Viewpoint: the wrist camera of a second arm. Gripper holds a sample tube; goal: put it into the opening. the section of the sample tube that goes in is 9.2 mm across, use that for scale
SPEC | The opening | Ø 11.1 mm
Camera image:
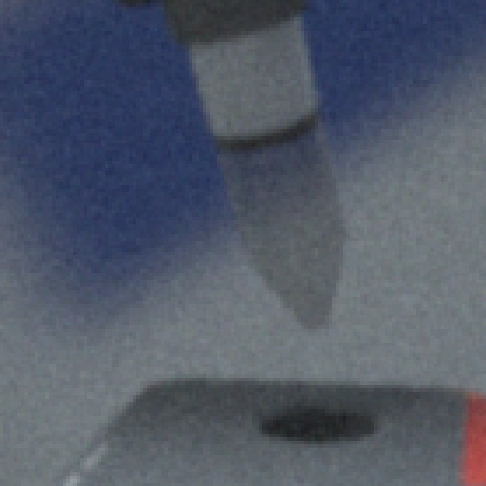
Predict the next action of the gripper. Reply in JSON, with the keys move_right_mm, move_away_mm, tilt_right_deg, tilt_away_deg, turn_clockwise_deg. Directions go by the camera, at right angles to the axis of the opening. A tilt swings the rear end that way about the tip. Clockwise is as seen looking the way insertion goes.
{"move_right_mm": 0.2, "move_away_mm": -3.2, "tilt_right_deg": 13, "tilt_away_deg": 15, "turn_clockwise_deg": 0}
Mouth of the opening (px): (317, 422)
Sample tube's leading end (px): (316, 323)
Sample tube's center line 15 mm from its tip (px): (278, 174)
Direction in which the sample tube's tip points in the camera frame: [0.23, 0.79, 0.57]
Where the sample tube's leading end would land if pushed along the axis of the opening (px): (316, 412)
